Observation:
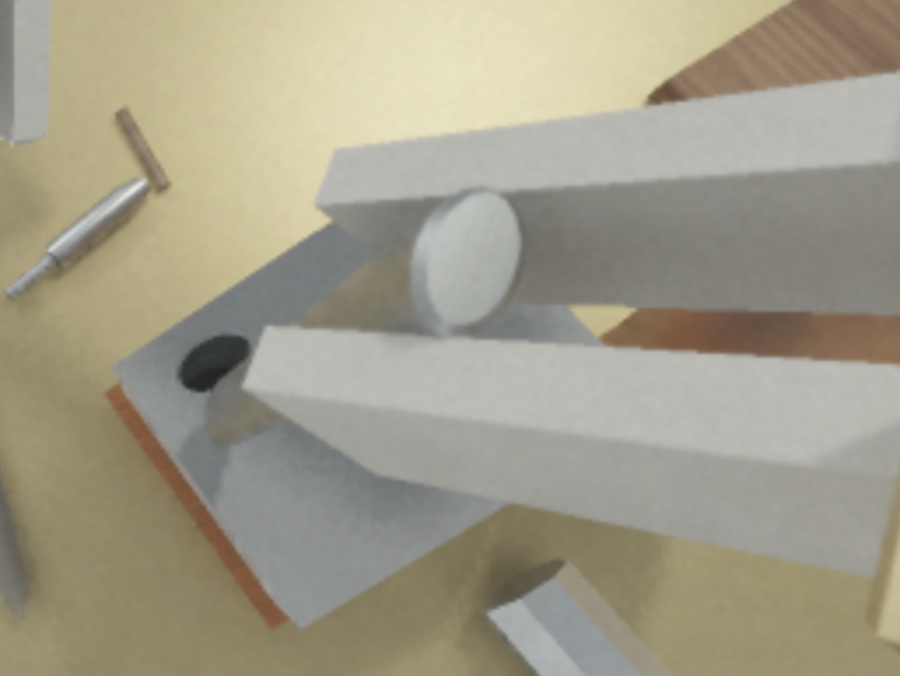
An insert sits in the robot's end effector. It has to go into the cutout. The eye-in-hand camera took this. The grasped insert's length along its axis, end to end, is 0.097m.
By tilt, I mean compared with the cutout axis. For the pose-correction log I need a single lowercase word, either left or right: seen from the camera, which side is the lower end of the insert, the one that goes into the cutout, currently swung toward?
left
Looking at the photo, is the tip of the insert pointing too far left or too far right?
It's pointing too far left.
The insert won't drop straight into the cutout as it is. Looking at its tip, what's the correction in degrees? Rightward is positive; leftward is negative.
+10°
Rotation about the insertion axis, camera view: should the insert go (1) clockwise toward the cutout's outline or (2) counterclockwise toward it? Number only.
1
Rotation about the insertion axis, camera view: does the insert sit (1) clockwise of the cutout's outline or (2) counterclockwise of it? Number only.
2
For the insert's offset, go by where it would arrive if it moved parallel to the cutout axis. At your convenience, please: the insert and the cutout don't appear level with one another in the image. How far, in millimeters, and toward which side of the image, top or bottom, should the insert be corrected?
Toward the top, 11.0 mm
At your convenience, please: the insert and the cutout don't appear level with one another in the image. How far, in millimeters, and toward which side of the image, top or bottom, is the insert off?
Toward the bottom, 11.0 mm
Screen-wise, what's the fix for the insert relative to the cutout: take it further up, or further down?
Take it further up on the screen.
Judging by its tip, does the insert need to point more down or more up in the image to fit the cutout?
up
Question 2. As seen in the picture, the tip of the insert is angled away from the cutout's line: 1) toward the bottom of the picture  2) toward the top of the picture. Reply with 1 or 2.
1
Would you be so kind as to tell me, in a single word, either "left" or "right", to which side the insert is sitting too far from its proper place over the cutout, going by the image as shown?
right
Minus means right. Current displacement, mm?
-1.6 mm
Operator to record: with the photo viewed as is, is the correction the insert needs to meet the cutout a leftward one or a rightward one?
Leftward
